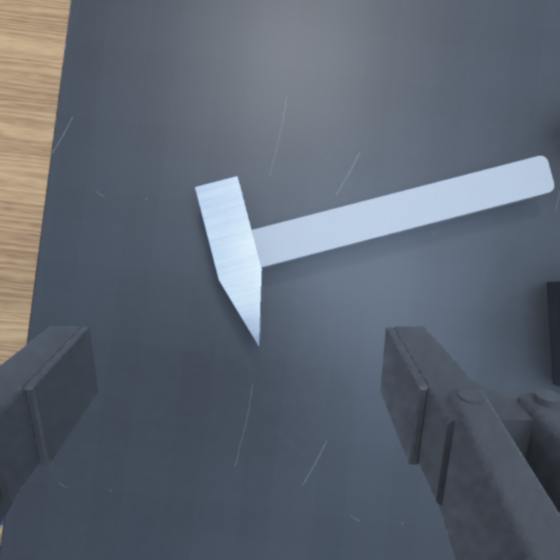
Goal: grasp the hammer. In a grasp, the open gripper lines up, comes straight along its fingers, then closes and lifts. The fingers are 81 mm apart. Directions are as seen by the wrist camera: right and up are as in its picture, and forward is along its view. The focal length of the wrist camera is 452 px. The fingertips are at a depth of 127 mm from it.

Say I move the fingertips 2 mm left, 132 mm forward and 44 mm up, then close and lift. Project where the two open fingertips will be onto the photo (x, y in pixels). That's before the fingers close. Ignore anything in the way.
(184, 242) and (326, 243)

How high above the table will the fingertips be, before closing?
12 mm

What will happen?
A finger hits the hammer on the way in.

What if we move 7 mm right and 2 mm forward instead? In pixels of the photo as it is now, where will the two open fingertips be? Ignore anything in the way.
(122, 357) and (404, 358)

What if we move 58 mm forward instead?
(152, 334) and (350, 334)
